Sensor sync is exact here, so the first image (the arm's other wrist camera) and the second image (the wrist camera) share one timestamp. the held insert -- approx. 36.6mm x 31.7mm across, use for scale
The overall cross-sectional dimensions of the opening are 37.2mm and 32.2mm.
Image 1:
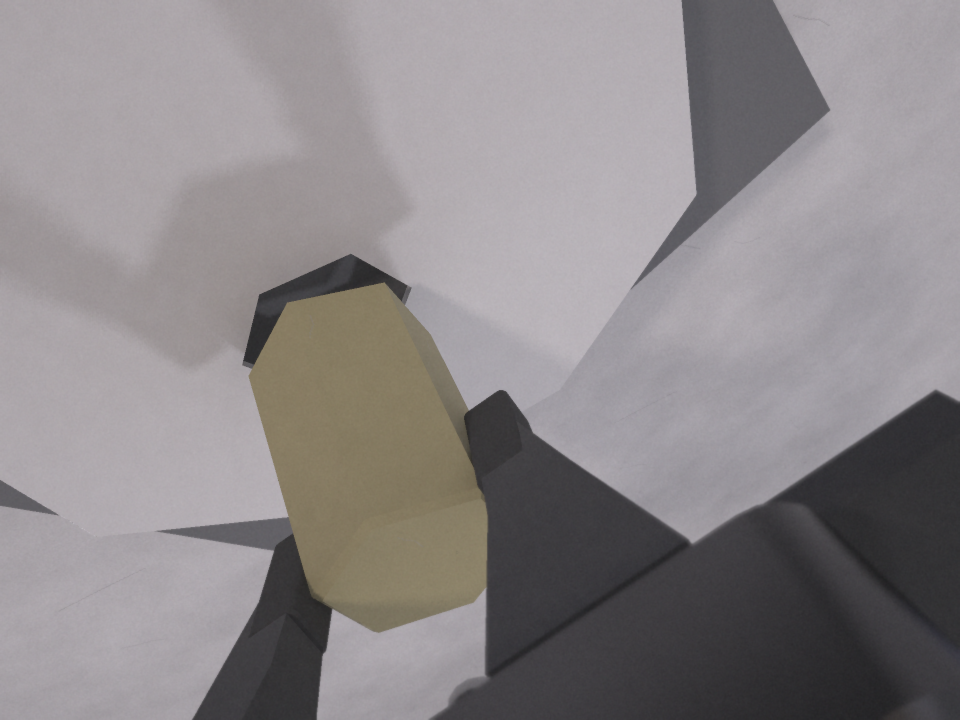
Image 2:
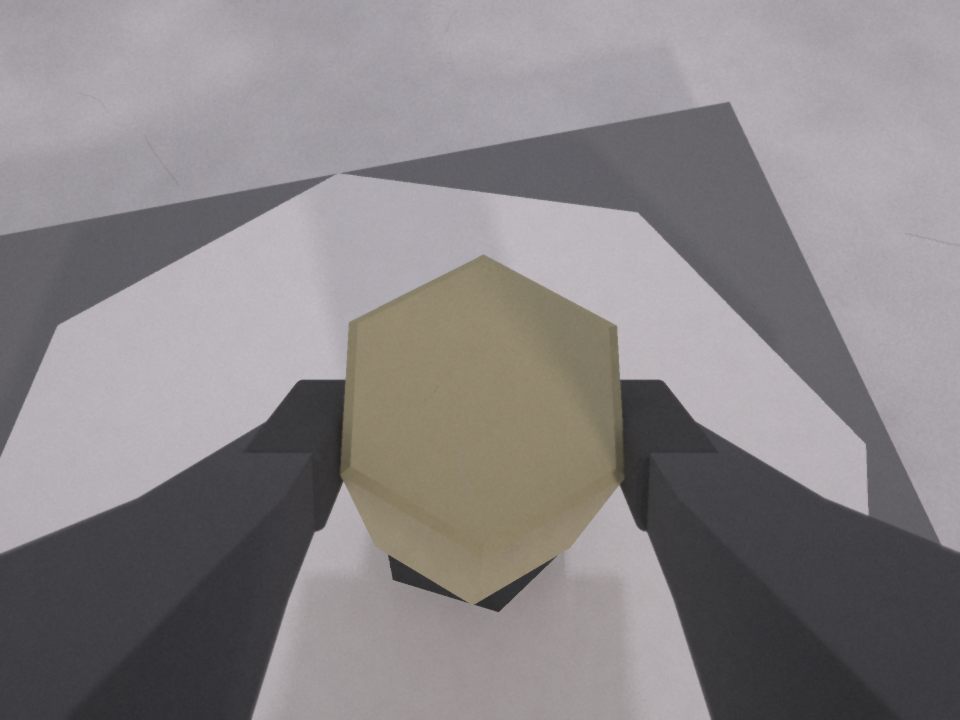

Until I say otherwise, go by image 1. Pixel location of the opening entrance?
[328, 325]
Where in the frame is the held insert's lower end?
[340, 350]
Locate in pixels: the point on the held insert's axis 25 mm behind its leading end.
[376, 442]
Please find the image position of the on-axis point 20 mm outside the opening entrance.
[364, 397]
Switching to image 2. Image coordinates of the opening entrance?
[473, 507]
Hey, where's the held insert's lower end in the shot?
[473, 493]
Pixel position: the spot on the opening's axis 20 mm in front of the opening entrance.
[472, 466]
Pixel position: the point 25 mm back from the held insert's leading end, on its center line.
[477, 456]
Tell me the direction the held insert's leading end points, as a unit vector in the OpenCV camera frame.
[-0.03, 0.35, 0.94]
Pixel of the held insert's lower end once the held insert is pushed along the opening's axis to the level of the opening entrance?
[473, 507]
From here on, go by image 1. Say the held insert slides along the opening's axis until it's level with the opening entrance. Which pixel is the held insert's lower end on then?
[328, 325]
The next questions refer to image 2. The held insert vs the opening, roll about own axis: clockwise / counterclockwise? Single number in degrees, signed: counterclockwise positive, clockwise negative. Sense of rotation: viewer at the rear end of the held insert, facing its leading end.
-13.2
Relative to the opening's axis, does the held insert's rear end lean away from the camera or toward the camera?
toward
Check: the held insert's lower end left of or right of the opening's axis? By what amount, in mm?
0.0 mm
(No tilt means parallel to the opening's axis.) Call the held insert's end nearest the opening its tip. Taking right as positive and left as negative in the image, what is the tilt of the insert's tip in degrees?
-1.6°
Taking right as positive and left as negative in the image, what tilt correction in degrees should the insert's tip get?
1.6°
